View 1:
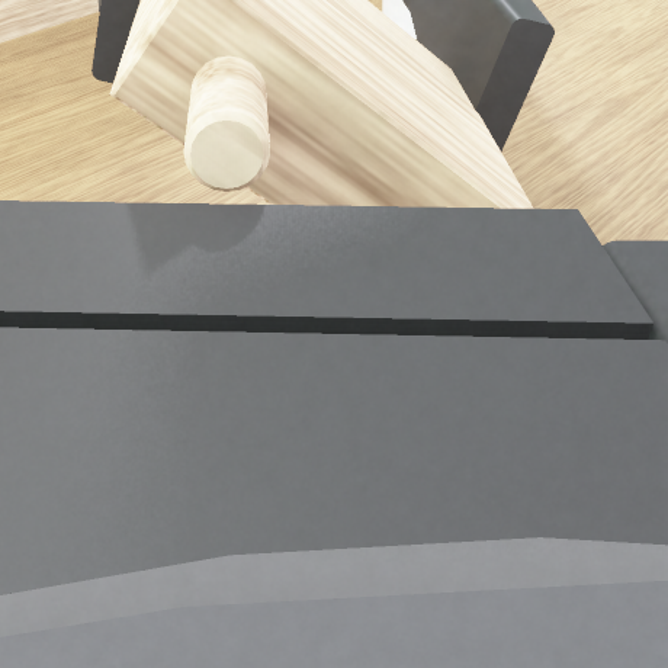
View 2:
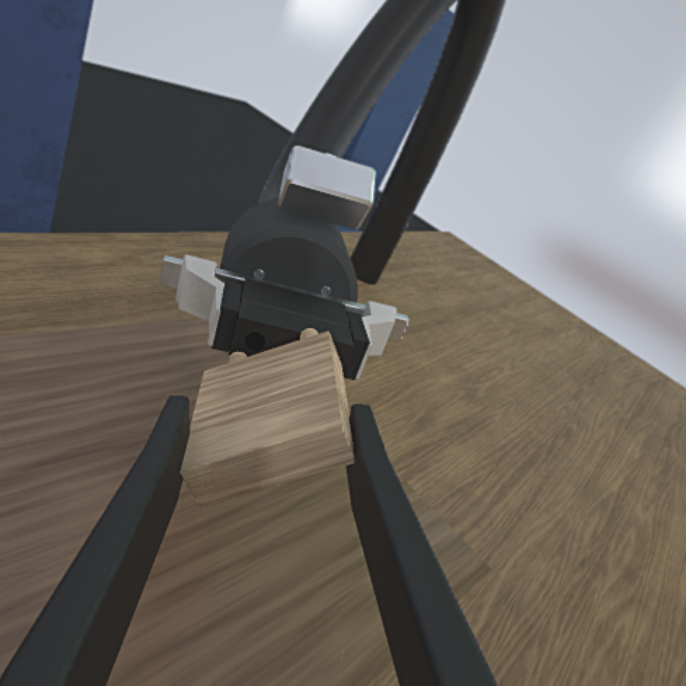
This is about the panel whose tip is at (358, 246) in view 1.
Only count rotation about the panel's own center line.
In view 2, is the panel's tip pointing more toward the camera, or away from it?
Away

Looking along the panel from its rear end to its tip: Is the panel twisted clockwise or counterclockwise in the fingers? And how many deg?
Counterclockwise, 24 deg
